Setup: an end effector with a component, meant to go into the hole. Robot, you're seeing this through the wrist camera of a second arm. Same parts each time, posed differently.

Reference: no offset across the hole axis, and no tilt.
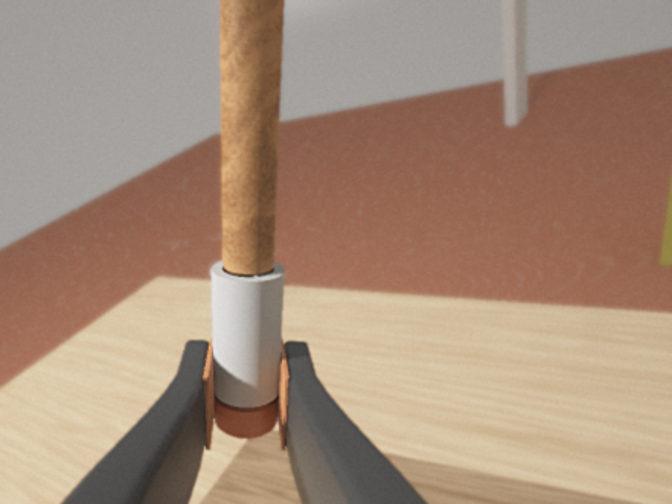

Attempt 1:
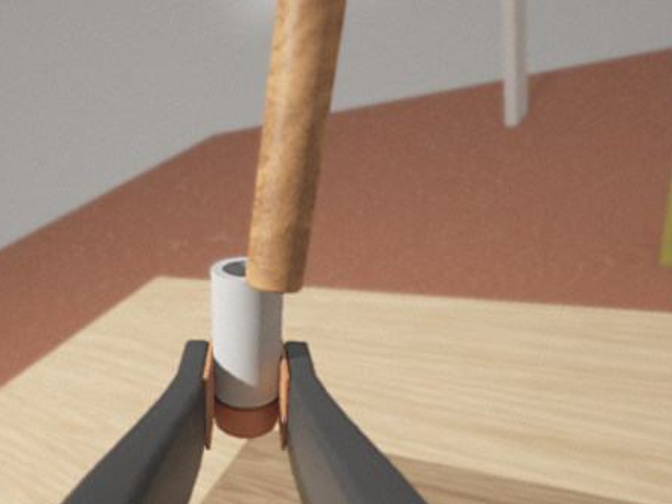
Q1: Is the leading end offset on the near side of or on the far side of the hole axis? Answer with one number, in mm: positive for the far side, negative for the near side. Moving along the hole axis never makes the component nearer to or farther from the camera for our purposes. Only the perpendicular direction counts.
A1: -12.4

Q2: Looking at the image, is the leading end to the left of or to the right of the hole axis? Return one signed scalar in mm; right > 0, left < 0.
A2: 4.6

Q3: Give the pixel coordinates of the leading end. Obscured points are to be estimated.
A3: (273, 287)
